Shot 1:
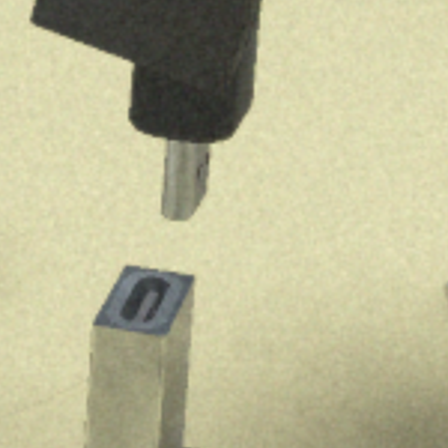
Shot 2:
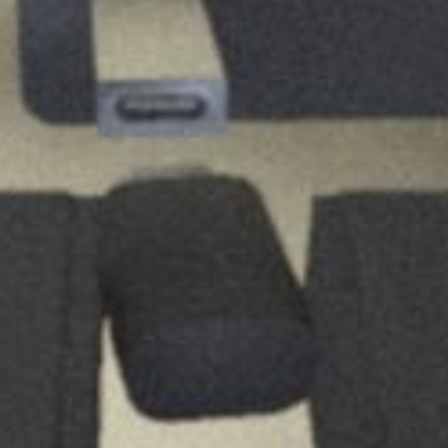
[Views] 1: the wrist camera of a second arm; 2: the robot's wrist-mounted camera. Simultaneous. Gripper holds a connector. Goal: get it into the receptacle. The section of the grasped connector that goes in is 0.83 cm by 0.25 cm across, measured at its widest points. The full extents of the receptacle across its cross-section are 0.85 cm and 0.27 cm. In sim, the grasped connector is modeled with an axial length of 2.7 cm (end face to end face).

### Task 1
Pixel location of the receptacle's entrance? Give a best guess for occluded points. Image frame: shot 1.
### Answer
(145, 299)
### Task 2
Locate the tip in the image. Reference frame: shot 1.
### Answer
(183, 205)
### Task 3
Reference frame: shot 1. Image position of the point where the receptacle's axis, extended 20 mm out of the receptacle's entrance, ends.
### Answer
(162, 55)
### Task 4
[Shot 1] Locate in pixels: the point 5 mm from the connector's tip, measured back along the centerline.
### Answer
(189, 142)
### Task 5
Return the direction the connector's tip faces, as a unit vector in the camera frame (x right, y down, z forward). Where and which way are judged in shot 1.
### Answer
[-0.08, 0.99, 0.10]
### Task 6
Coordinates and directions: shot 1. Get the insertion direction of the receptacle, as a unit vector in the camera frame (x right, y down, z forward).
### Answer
[-0.06, 0.98, 0.16]
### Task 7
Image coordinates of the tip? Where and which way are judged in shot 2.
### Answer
(165, 177)
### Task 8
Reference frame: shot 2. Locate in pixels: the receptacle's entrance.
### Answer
(161, 108)
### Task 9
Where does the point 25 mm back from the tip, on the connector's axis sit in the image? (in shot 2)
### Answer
(218, 356)
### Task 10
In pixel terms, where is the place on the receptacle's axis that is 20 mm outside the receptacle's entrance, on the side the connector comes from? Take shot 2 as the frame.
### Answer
(180, 221)
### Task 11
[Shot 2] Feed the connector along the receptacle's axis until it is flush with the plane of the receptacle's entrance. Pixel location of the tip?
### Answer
(159, 133)
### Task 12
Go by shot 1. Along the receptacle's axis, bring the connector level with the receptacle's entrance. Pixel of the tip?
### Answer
(176, 305)
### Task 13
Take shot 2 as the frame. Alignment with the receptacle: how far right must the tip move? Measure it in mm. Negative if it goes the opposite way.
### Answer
1
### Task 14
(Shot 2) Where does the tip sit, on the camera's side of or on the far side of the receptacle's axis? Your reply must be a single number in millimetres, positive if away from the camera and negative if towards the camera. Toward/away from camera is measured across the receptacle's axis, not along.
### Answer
3
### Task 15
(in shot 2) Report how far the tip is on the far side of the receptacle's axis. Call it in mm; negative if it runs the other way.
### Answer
3
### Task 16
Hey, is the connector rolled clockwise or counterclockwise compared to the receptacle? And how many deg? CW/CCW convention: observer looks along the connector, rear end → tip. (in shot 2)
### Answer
0°
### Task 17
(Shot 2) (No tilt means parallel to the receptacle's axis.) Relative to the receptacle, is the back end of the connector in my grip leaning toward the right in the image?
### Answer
Yes
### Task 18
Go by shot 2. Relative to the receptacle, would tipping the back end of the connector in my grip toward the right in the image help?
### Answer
No
